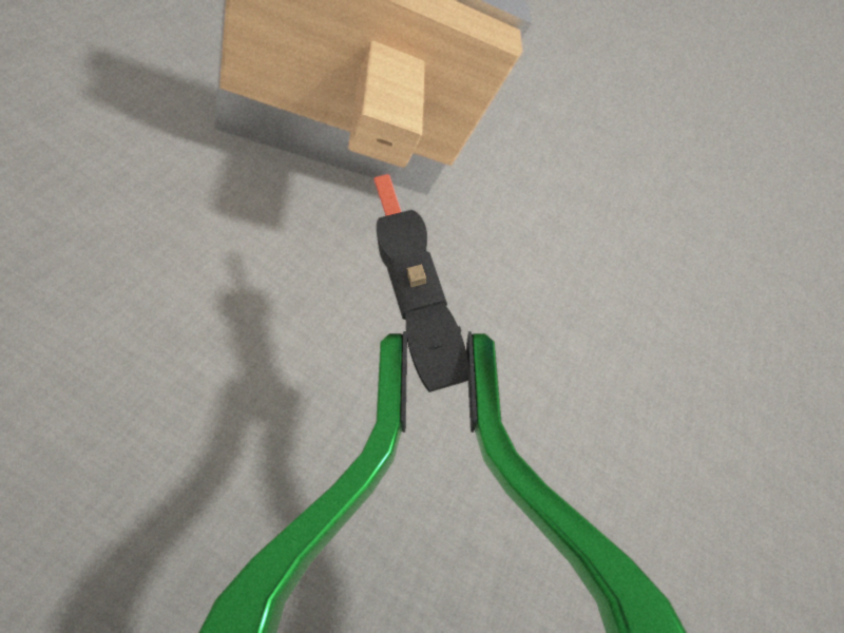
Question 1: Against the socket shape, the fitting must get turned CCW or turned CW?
CW

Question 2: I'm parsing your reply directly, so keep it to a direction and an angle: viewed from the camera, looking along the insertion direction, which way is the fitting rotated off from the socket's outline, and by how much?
counterclockwise 23°

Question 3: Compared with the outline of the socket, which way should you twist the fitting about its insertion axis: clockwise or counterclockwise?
Twist it clockwise.

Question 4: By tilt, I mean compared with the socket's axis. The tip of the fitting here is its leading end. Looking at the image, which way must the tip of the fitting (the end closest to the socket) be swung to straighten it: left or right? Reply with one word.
right

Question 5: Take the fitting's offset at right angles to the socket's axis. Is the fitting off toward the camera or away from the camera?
toward the camera

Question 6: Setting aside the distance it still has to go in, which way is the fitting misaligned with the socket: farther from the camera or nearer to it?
Nearer

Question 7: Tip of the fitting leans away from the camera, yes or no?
No

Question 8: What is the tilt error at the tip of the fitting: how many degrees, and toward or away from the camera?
7° toward the camera

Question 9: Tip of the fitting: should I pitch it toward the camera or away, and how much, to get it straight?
Away, 7°
